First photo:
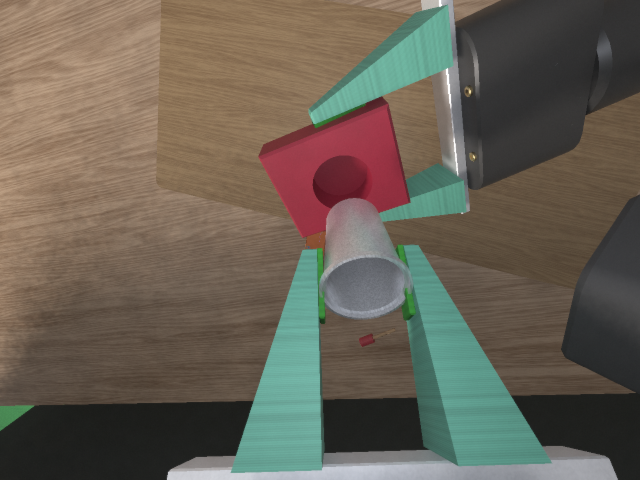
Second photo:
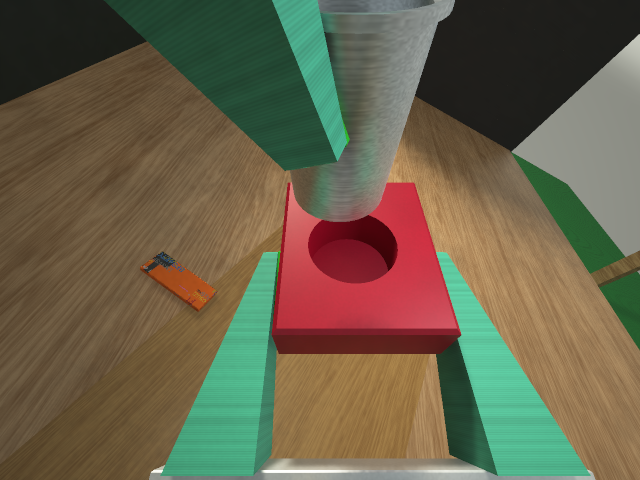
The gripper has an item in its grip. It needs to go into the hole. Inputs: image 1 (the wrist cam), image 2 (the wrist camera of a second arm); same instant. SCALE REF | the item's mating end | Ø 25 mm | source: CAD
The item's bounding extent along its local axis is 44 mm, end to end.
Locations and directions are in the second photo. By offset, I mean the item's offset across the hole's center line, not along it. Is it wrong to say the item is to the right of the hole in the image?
Yes
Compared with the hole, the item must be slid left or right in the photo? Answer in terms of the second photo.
Right
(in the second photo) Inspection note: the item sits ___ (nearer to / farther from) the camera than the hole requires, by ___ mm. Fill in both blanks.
Nearer to, 2 mm
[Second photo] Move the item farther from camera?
Yes
